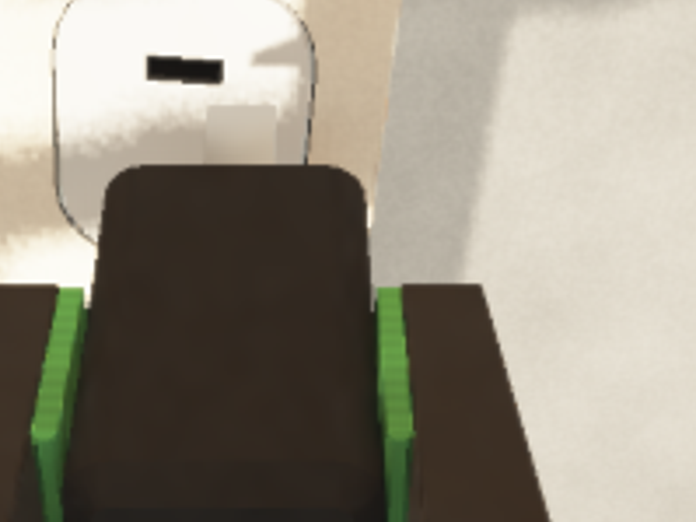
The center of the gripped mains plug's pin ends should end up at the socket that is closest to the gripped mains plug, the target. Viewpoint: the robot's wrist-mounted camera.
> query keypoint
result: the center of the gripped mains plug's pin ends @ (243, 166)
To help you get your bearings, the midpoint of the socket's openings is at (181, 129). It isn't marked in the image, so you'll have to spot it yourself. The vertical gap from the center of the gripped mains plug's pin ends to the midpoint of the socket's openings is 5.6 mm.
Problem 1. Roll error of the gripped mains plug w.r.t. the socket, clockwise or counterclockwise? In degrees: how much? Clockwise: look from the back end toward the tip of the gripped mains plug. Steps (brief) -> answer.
Across its tip, its midline runs from (210, 166) to (276, 166)
Matched to the socket, that would run from (210, 164) to (276, 168)
So it's rolled about 5° counterclockwise
=> 5 deg counterclockwise

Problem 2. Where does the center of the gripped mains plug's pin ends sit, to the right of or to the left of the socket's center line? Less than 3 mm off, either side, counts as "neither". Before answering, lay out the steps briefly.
Tip at (243, 166), socket at (181, 129)
Gap along the axis ≈ 5.6 mm
Pushed straight in, it lands at (244, 137)
Its miss has a component of 63.3 px right
Scale that way ≈ 10.15 px/mm
Offset = 63.3 / 10.15 = 6.2 mm
=> right

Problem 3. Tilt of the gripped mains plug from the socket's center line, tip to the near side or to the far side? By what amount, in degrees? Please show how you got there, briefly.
Tip at (243, 166)
30 mm back along its center line: (235, 380)
If it were straight, that would be at (234, 357)
The difference has a component of 23.5 px to the far side
At about 9.73 px/mm, that's 23.5 / 9.73 = 2.4 mm
Its back end leans asin(2.4 / 30) = 5° that way, so its tip points to the near side
=> 5 deg to the near side

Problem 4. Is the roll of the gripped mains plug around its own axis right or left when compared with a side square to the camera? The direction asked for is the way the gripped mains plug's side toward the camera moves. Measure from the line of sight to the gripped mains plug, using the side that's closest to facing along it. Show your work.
Across its tip, its midline runs from (210, 166) to (276, 166)
Square to the camera, that would run from (210, 165) to (276, 168)
So it's rolled about 3° left
=> left

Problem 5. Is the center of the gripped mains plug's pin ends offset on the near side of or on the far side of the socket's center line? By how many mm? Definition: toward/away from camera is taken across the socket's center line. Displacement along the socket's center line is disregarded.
0.3 mm to the far side

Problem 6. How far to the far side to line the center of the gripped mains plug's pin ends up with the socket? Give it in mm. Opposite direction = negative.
-0.3
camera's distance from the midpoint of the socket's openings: 15.0 cm
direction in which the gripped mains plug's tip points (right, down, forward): [0.00, -0.71, 0.71]
